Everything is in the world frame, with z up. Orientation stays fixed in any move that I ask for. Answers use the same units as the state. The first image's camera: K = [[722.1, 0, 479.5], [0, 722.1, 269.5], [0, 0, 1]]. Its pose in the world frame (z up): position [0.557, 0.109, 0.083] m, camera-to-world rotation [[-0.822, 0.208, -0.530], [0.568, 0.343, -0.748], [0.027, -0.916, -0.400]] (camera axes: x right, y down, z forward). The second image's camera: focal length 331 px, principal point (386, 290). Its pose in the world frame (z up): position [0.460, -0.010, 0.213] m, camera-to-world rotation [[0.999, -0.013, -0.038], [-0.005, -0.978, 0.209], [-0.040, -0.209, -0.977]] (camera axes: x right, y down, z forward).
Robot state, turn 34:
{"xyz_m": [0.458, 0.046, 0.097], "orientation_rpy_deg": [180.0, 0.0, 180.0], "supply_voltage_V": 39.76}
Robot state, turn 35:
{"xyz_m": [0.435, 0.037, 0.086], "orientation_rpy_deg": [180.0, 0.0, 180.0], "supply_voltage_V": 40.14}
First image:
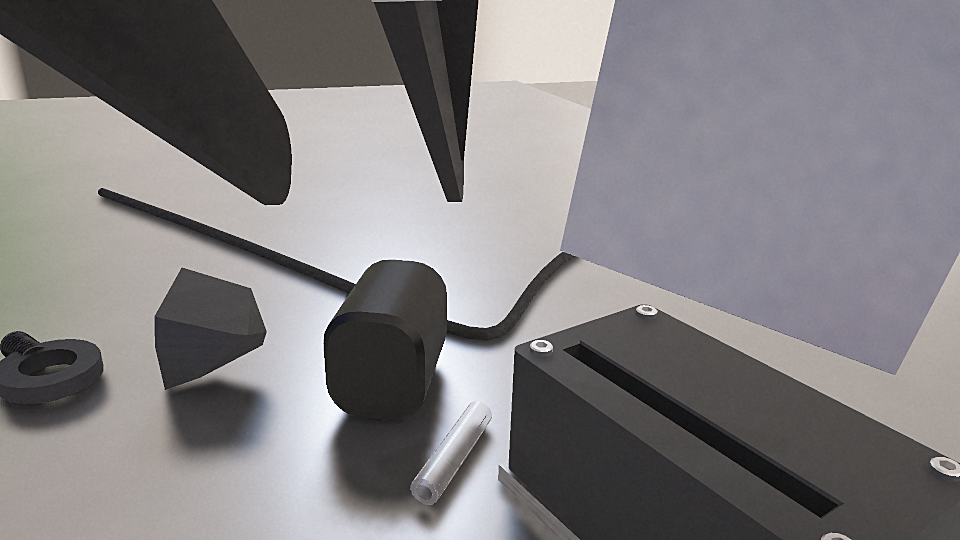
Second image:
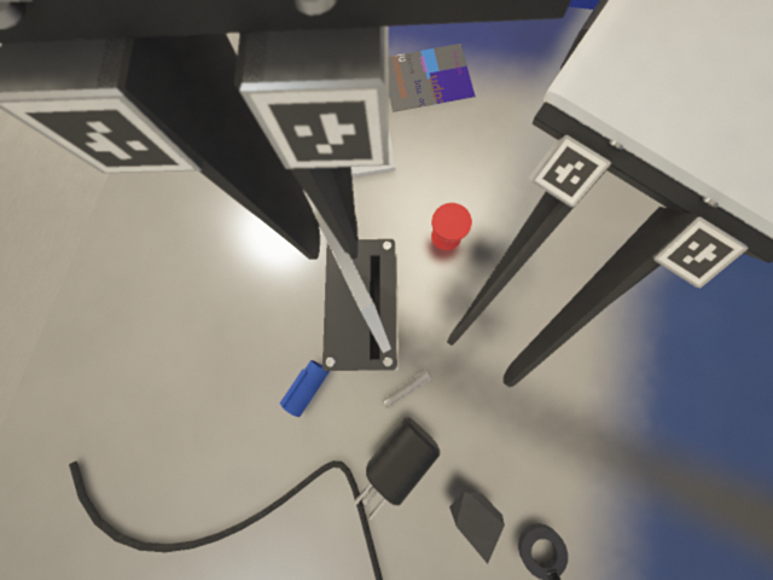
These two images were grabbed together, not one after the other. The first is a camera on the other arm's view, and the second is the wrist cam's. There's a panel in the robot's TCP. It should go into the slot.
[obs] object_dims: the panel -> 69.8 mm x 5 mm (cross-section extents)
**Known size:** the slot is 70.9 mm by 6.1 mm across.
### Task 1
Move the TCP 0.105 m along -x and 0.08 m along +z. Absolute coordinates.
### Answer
[0.330, 0.037, 0.166]
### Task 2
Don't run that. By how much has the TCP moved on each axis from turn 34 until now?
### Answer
[-0.023, -0.009, -0.011]
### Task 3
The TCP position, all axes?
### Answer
[0.435, 0.037, 0.086]
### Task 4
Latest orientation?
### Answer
[180.0, 0.0, 180.0]
